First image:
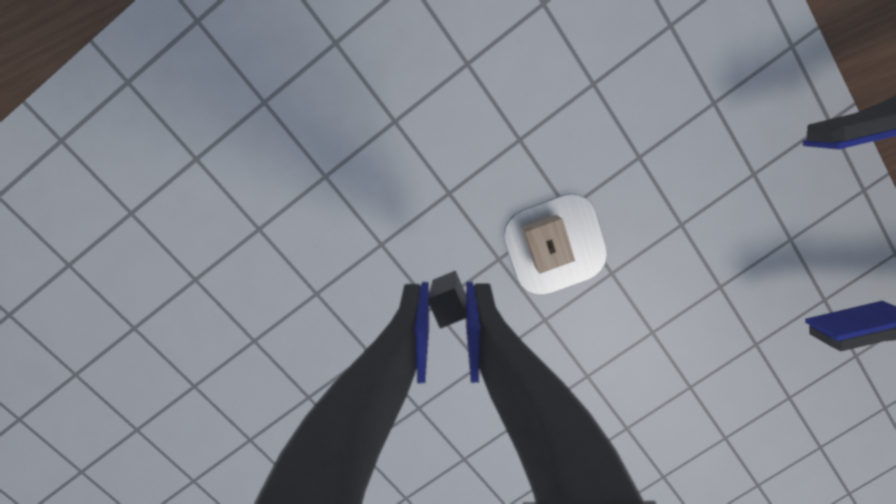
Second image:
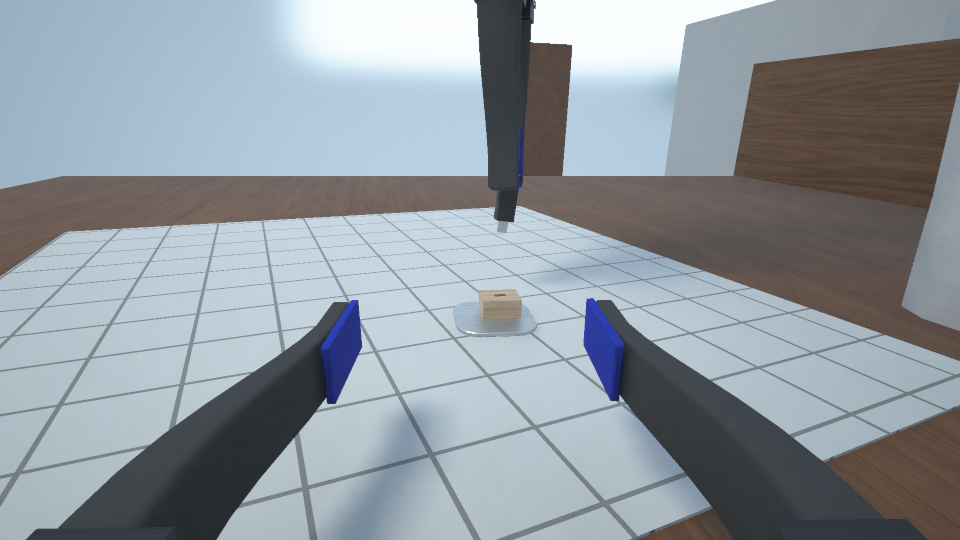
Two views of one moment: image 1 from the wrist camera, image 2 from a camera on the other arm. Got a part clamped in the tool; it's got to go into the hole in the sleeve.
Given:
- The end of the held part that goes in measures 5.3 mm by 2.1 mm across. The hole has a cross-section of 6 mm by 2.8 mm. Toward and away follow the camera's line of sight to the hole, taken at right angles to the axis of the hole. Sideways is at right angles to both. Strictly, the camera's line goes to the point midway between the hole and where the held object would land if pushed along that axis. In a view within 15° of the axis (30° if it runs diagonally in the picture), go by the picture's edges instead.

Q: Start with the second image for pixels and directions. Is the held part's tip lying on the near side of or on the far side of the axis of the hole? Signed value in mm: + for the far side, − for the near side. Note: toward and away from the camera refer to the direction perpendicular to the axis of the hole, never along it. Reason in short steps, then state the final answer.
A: The second image: tip at (501, 232), hole at (500, 295)
The first image: tip at (449, 283), hole at (551, 246)
Let g be the gap along the axis, d the offset away from the second image's camera, and s the offset to the right in the second image
s ≈ -0.6 mm
In the second image it looks 35.3 mm out along the axis: 0.94 g + 0.35 d = 35.3
In the first image it looks 34.1 mm across the axis (down is positive): 0.8 d - 0.6 s = 34.1
Solving: g = 21.8 mm, d = 42.2 mm
Answer: 42.2

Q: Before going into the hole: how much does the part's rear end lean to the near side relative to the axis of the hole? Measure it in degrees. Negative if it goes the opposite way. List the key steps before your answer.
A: If it were straight, the part would be seen about 77° from end-on
It's seen about 80° from end-on
Its rear end leans 80 - 77 = 3° to the far side, so its tip points to the near side
Answer: -3

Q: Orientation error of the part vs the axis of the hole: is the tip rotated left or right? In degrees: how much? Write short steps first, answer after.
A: Tip at (501, 232)
20 mm back along its center line: (506, 196)
If it were straight, that would be at (503, 196)
The difference has a component of 3.7 px right
At about 1.82 px/mm, that's 3.7 / 1.82 = 2.0 mm
Its rear end leans asin(2.0 / 20) = 6° that way, so its tip points left
Answer: 6 deg left

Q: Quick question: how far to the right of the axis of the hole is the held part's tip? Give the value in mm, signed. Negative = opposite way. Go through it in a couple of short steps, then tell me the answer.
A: Tip at (501, 232), hole at (500, 295)
Gap along the axis ≈ 22.0 mm
Pushed straight in, it lands at (500, 269)
Its miss has a component of 1.1 px left
Scale that way ≈ 1.87 px/mm
Offset = 1.1 / 1.87 = 0.6 mm
Answer: -0.6

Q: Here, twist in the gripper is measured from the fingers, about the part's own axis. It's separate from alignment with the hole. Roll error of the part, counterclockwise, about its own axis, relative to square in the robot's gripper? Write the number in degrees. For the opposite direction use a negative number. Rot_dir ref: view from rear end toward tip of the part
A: 23
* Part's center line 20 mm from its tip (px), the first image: (448, 297)
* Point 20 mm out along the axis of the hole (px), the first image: (564, 260)
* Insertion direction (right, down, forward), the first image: [-0.05, -0.26, 0.96]
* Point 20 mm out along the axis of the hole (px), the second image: (501, 256)
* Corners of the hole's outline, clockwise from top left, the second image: (493, 294), (505, 294), (506, 296), (494, 296)
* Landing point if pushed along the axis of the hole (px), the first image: (447, 265)

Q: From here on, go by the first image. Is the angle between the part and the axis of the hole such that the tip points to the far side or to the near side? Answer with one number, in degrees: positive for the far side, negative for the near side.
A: 7
